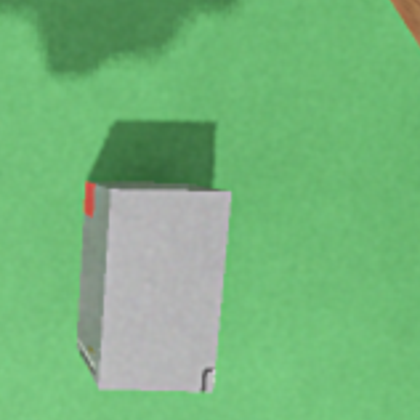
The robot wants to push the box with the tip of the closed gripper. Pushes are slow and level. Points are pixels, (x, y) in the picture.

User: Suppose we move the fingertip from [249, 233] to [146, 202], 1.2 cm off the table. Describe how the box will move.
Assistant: It slides, and turns counterclockwise by about 45° (seen from above).

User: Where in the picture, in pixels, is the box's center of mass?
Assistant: [144, 278]
